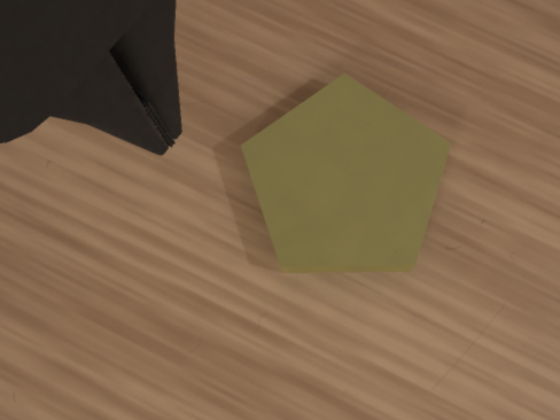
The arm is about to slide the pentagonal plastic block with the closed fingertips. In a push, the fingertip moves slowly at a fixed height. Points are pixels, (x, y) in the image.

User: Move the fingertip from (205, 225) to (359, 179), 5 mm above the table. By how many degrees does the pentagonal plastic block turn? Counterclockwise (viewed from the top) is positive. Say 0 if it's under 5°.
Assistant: 0

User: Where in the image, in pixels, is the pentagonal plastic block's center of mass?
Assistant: (346, 182)

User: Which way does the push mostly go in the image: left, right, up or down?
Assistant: right
